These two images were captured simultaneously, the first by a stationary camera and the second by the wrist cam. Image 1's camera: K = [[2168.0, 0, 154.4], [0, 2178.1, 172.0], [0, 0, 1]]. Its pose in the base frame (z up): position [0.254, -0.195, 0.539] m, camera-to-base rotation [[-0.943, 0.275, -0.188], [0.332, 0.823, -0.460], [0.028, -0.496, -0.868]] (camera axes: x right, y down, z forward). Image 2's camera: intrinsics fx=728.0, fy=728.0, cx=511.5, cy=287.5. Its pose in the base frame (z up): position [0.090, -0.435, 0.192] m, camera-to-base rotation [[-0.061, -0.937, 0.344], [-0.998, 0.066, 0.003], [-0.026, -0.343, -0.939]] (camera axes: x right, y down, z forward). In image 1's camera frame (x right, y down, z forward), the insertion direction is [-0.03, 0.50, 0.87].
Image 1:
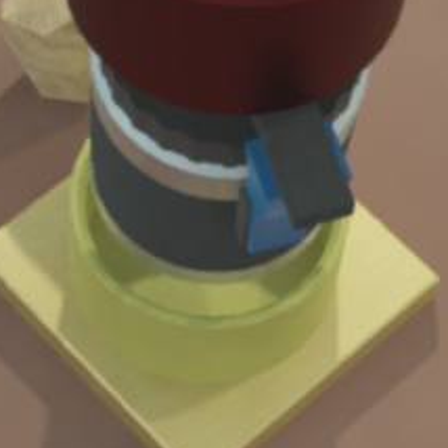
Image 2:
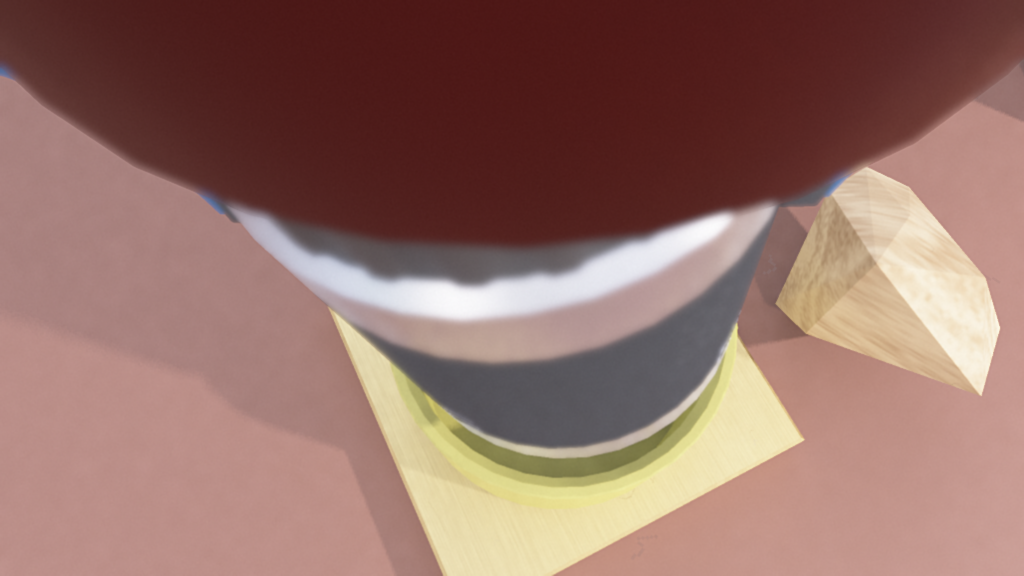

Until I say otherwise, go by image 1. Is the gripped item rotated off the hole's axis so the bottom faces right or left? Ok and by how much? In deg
left, 1°
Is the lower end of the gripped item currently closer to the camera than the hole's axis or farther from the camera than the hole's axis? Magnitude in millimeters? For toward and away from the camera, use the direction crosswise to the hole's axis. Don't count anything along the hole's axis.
farther, 0.2 mm
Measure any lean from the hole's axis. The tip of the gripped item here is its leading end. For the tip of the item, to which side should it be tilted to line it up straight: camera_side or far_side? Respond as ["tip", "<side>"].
["tip", "camera_side"]
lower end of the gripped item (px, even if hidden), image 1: [212, 170]
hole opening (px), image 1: [210, 199]
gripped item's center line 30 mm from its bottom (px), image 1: [219, 124]
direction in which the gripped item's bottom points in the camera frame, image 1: [-0.03, 0.37, 0.93]
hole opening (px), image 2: [560, 317]
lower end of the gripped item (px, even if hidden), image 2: [564, 293]
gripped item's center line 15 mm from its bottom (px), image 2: [556, 261]
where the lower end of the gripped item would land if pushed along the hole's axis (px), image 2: [561, 317]
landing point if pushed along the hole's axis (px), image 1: [210, 198]
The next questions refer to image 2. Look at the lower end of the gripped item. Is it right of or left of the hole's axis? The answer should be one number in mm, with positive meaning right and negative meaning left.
0.2
